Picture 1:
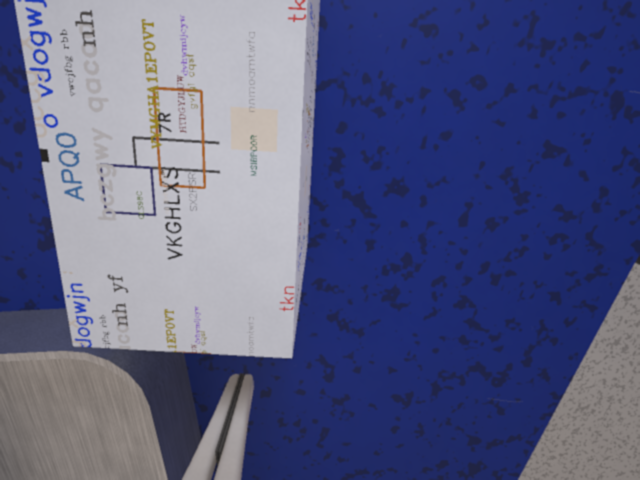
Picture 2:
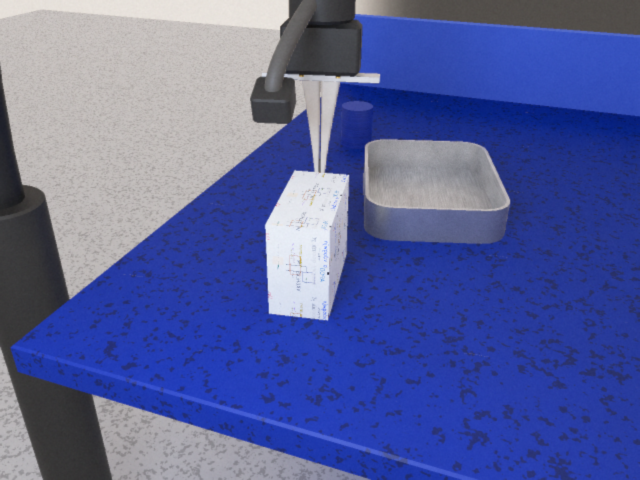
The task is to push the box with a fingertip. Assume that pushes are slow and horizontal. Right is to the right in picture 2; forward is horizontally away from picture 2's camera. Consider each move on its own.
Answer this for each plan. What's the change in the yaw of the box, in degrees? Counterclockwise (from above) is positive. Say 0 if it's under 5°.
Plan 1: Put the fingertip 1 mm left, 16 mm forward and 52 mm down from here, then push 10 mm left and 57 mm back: 0
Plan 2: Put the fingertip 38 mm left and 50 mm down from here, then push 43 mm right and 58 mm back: -15
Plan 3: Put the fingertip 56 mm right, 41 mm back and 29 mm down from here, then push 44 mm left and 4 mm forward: 16
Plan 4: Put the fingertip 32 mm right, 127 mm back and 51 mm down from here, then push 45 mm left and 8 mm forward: -31
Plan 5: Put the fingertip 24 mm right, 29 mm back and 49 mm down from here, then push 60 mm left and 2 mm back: 8
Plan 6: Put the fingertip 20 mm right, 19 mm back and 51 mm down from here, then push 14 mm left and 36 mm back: 0
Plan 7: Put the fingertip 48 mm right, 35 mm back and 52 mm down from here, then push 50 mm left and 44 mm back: 31
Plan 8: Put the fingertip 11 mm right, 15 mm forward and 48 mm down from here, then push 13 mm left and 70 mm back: 0
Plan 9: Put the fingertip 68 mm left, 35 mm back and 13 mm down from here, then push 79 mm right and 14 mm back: -34
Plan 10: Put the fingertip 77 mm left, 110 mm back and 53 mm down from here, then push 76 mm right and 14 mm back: 42
